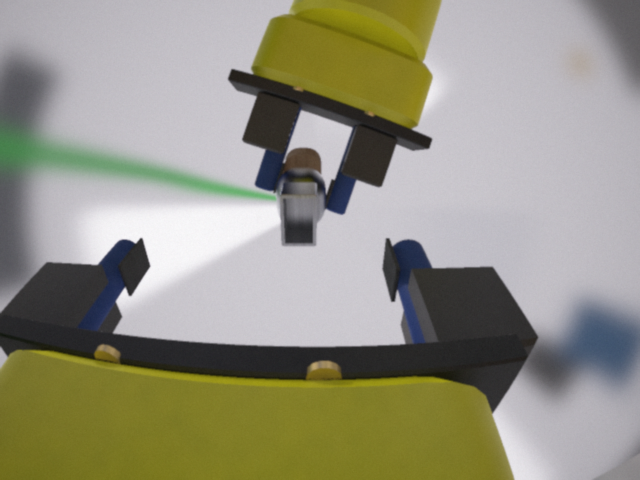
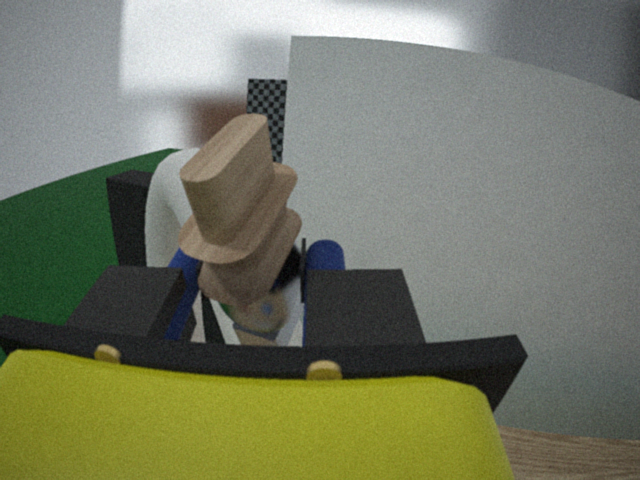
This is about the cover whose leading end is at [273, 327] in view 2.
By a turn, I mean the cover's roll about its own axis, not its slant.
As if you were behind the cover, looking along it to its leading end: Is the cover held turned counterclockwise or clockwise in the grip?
clockwise
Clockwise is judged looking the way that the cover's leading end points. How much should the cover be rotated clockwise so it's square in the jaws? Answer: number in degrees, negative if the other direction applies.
-19
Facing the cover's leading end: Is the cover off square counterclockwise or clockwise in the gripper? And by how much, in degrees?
counterclockwise, 19°
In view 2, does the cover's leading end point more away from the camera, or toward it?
away
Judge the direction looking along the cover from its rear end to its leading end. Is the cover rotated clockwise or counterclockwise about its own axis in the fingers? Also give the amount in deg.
clockwise, 19°
